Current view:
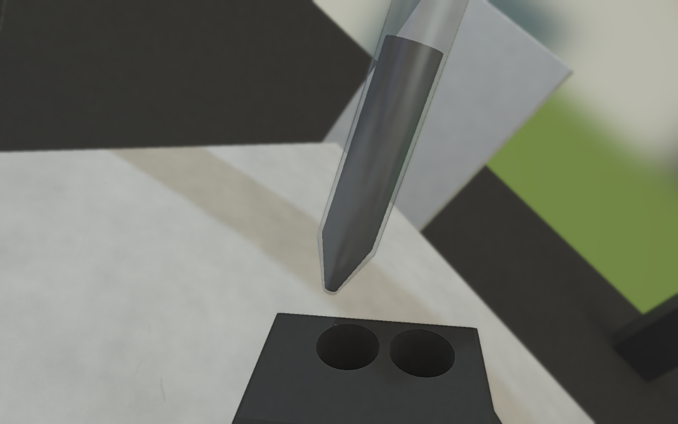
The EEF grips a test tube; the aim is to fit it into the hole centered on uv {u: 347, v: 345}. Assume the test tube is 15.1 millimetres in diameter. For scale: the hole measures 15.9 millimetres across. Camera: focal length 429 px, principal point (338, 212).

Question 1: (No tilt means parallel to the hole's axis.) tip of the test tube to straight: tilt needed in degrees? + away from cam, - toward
+9°

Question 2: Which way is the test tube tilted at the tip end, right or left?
Left

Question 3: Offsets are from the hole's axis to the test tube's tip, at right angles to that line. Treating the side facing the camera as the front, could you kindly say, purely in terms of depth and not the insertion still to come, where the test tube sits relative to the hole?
Behind it

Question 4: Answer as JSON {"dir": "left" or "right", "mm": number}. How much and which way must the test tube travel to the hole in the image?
{"dir": "right", "mm": 4.1}

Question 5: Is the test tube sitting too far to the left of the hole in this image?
Yes

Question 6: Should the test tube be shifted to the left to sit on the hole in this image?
No
